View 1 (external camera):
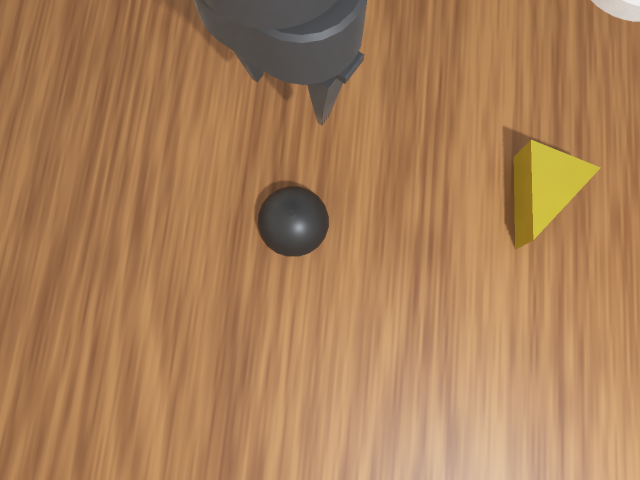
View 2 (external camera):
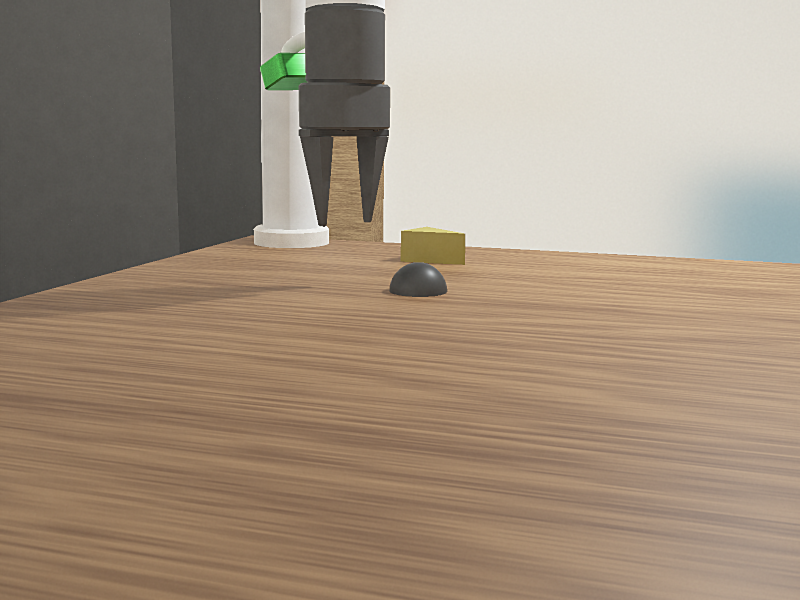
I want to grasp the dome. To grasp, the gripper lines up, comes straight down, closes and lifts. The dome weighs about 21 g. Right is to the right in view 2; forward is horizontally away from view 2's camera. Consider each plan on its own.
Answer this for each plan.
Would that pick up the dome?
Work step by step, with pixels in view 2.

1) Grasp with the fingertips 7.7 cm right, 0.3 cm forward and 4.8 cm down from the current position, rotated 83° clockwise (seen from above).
Open fingertips: (411, 274) and (453, 281)
Their height above the table: 0.9 cm
Way in: clear.
The fingers overlap it by 0.9 cm from their tips.
They meet a corner or a slope.
That's too steep for friction to hold.
Answer: No.

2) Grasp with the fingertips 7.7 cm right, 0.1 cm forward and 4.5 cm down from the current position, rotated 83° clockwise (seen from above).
Open fingertips: (410, 272) and (452, 278)
Their height above the table: 1.2 cm
Way in: clear.
The fingers overlap it by 0.9 cm from their tips.
They meet a corner or a slope.
That's too steep for friction to hold.
Answer: No.
